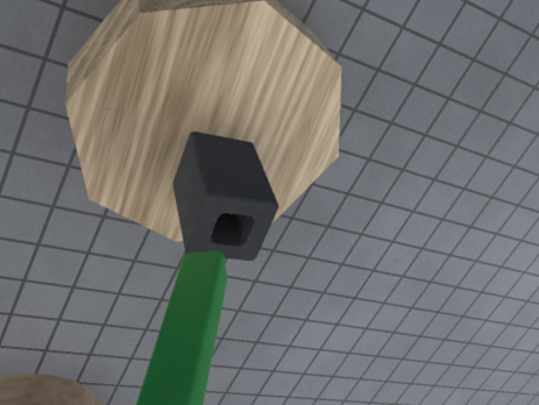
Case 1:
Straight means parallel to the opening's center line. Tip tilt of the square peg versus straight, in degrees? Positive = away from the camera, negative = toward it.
+10°
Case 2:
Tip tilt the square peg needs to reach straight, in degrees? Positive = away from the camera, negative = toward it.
-10°
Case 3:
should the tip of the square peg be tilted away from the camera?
no
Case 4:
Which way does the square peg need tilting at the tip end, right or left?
Left
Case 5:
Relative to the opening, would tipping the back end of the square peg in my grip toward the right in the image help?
Yes
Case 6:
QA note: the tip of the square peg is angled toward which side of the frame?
Right
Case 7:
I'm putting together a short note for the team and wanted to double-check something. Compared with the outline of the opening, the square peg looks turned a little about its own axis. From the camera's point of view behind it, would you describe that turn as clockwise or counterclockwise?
Counterclockwise
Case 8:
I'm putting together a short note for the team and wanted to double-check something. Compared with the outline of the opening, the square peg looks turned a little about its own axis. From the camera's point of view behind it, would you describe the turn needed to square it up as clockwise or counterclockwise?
Clockwise
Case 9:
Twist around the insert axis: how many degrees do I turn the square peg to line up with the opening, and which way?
27°, clockwise
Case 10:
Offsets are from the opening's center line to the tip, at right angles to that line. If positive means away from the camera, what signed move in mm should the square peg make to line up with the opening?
+3.9 mm
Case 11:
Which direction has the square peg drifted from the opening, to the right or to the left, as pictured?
It has drifted to the left.
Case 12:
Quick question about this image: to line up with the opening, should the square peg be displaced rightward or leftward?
It should be displaced rightward.
